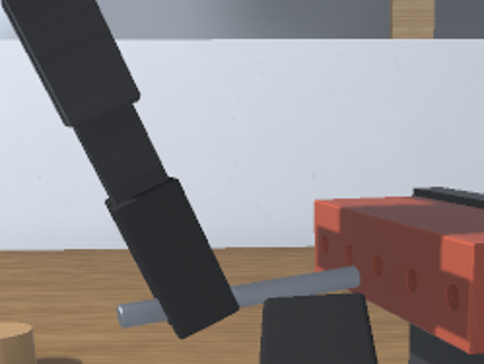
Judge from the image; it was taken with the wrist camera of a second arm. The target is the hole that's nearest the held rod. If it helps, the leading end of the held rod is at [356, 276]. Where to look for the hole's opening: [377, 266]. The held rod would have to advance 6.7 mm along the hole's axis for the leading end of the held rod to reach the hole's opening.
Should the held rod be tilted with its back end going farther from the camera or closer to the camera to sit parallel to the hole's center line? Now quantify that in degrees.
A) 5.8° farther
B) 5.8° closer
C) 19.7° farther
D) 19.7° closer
A
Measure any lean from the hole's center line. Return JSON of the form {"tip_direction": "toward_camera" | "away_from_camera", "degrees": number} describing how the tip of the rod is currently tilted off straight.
{"tip_direction": "away_from_camera", "degrees": 5.8}
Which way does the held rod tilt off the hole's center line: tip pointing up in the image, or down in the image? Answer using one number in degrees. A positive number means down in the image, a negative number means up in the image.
-5.0
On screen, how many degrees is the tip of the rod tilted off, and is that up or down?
5.0°, up
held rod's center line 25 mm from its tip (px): [276, 289]
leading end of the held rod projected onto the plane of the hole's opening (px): [377, 275]
